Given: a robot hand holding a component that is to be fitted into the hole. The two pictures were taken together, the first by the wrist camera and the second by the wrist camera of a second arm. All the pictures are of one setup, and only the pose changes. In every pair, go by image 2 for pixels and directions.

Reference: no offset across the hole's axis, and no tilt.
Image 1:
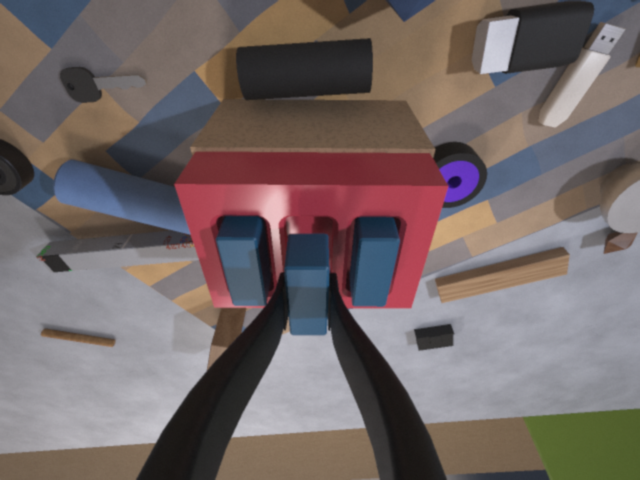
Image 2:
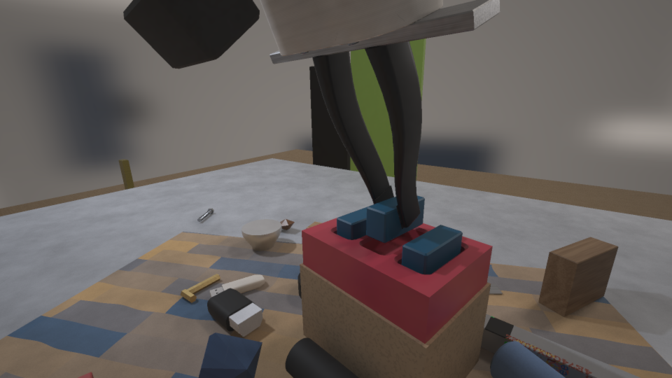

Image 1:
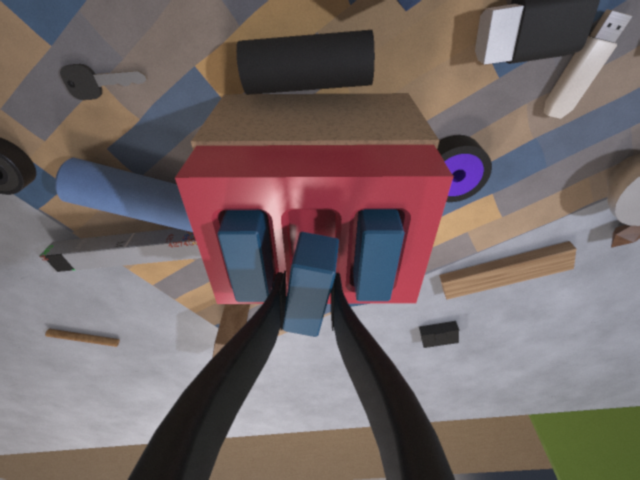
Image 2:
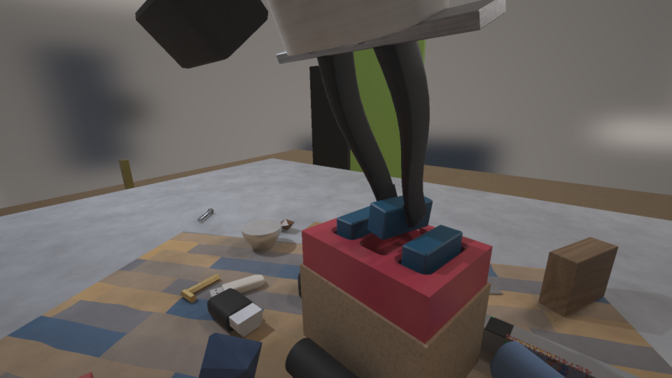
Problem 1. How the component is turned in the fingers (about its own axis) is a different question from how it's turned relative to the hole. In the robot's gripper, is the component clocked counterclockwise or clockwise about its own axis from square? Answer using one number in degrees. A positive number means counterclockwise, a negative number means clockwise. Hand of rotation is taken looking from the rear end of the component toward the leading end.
-9

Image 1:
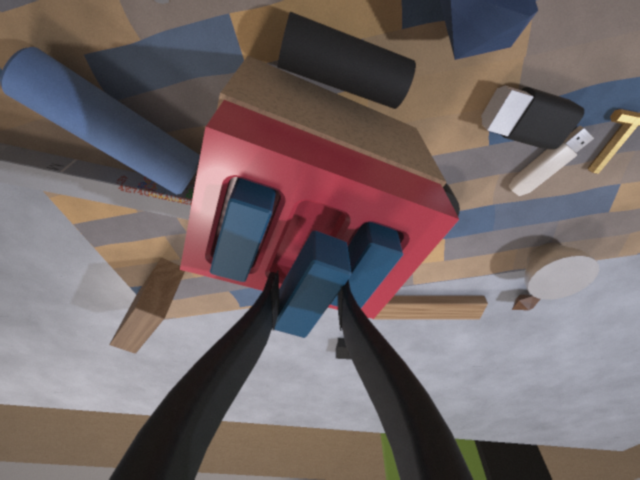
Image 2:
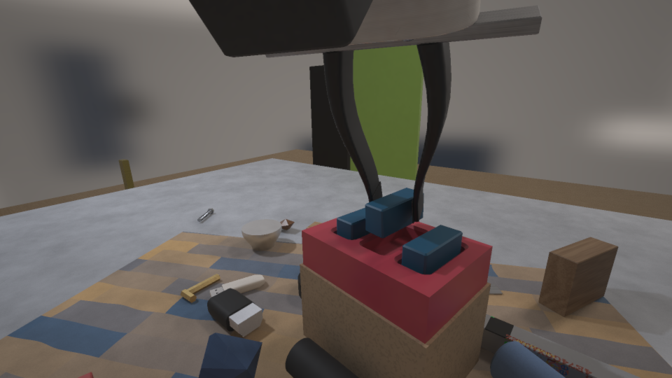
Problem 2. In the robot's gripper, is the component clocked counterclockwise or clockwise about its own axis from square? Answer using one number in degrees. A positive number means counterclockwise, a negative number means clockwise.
-25

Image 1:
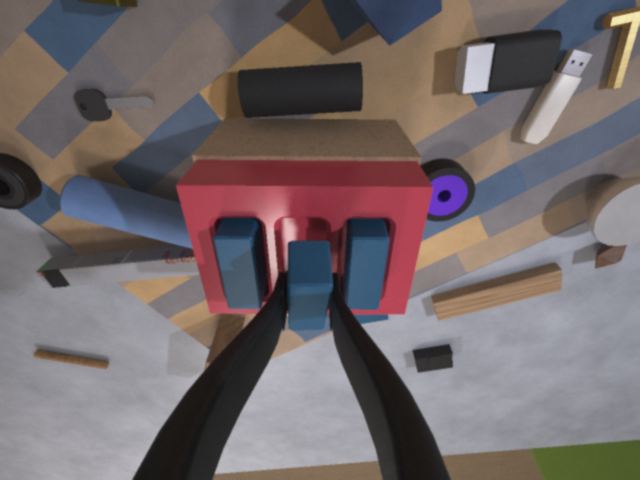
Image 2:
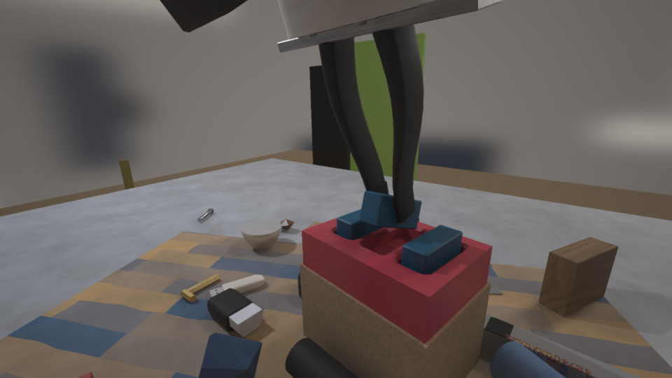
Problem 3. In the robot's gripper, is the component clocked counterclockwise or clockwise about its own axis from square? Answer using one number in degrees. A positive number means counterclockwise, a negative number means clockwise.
-4

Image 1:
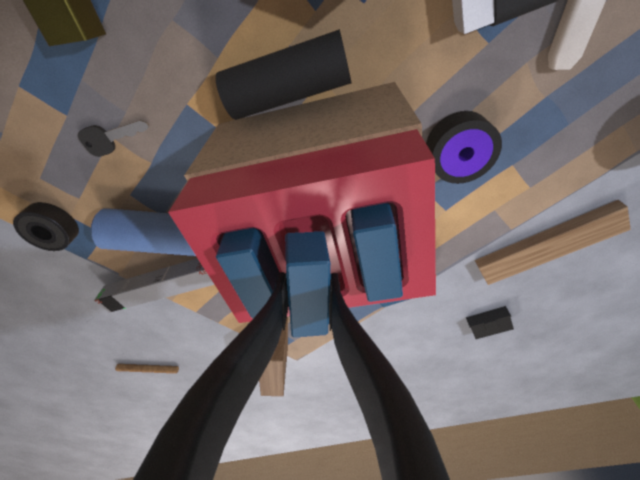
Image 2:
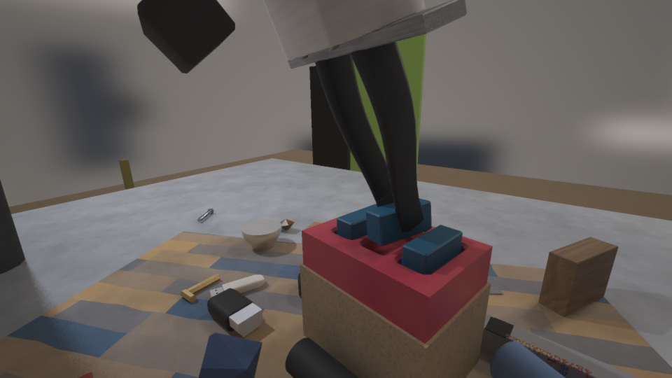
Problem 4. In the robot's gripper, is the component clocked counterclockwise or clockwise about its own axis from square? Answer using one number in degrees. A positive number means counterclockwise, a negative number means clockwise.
0

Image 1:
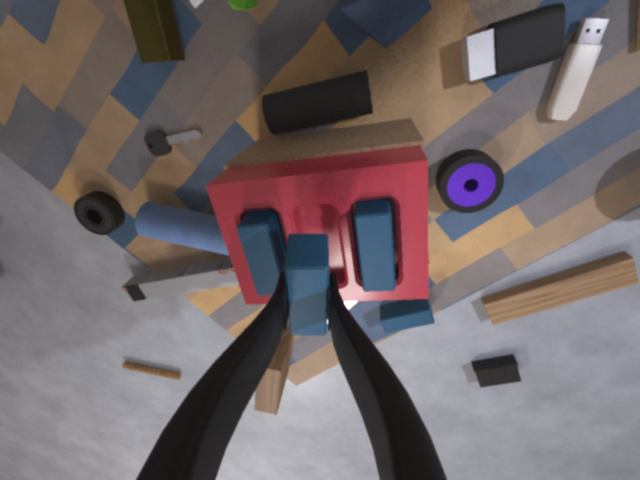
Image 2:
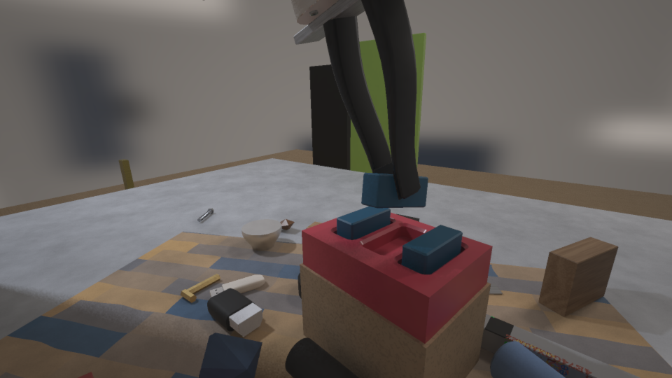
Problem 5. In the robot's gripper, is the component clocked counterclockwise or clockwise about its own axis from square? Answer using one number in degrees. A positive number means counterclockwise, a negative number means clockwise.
0
